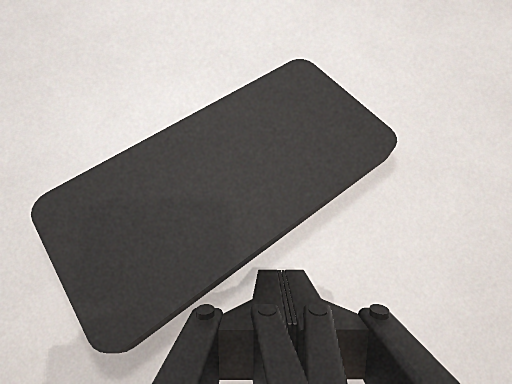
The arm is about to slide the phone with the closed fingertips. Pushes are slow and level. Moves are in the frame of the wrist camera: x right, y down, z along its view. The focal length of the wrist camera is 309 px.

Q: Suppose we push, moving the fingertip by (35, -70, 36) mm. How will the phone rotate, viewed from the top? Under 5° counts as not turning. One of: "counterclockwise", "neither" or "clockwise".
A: counterclockwise

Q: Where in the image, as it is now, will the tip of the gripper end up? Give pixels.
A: (349, 111)

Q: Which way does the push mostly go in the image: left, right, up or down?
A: up

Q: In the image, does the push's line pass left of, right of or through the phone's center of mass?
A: Right of it

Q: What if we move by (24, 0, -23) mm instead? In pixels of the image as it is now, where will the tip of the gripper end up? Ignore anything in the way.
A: (378, 314)
